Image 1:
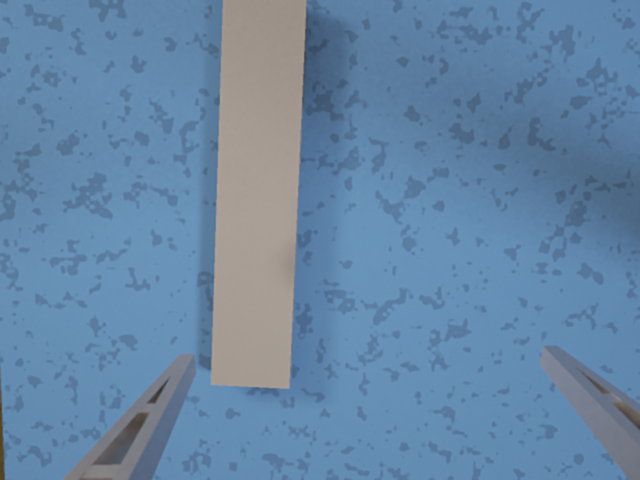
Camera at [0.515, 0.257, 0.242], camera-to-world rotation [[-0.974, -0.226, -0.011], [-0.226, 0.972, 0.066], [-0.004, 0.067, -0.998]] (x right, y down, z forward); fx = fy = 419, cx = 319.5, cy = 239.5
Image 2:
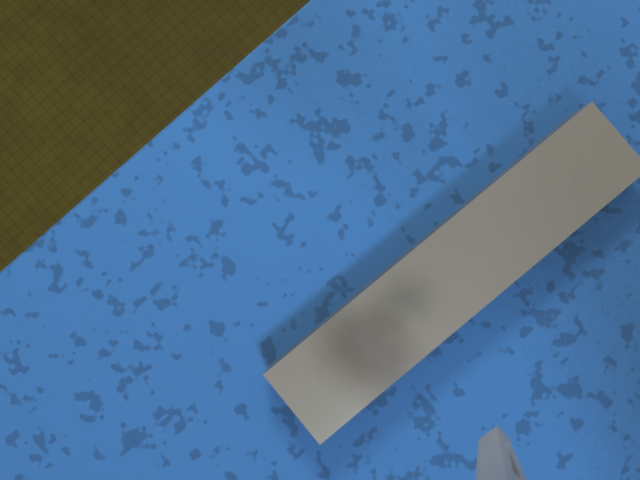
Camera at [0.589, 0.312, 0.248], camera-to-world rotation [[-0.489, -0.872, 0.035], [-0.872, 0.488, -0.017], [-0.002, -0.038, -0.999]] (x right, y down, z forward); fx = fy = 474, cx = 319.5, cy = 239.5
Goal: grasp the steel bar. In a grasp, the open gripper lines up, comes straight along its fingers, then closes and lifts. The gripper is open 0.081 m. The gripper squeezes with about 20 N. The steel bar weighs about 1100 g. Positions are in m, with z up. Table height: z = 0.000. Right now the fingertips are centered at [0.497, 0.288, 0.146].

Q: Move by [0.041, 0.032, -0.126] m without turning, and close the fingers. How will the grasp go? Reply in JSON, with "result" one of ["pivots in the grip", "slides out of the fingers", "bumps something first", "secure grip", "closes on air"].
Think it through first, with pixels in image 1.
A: Open fingertips: [179, 317] and [329, 314]
Their height above the table: 0.020 m
Way in: clear.
Between the pads: nothing. They close 0.003 m short of it.
Answer: {"result": "closes on air"}

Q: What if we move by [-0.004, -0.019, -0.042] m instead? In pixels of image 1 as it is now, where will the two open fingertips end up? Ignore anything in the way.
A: [257, 266] and [501, 260]

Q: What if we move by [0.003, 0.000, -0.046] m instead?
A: [228, 312] and [463, 307]

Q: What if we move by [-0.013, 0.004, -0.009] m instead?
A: [252, 377] and [568, 370]

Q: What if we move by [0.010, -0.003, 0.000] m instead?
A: [156, 341] and [503, 334]

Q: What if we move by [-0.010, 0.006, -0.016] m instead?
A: [243, 372] and [540, 365]

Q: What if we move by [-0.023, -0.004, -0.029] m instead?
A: [299, 331] and [567, 325]

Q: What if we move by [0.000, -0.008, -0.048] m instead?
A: [241, 291] and [475, 285]
